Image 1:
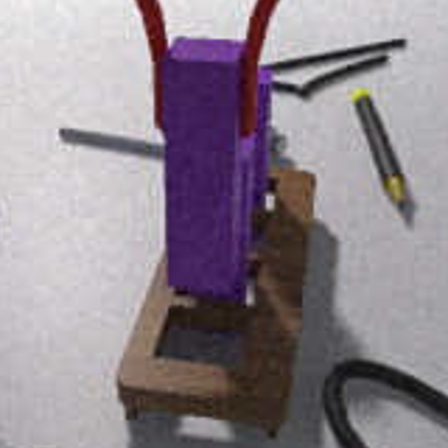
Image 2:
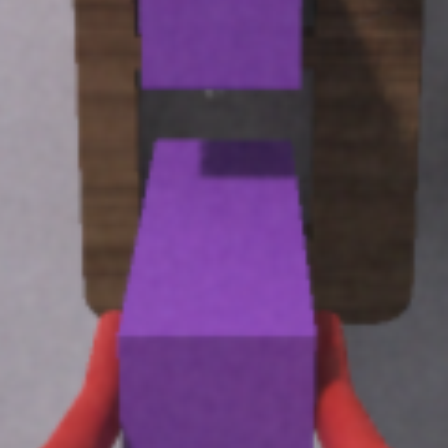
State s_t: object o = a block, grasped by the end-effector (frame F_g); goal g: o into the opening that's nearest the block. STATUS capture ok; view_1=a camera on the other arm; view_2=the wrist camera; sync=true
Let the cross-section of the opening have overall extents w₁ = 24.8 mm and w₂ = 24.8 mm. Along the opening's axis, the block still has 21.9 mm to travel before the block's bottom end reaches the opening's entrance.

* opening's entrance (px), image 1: [203, 334]
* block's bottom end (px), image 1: [203, 272]
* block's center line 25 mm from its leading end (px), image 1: [204, 191]
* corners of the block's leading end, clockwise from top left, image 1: [179, 252], [238, 258], [230, 294], [166, 287]
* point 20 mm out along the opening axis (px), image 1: [203, 278]
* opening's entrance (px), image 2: [225, 156]
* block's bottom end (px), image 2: [224, 204]
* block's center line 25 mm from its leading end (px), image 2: [221, 272]
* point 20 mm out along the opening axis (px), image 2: [224, 199]
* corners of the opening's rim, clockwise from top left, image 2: [134, 69], [315, 69], [312, 240], [138, 240]
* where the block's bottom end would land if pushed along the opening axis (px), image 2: [225, 156]
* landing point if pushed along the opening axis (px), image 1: [203, 334]
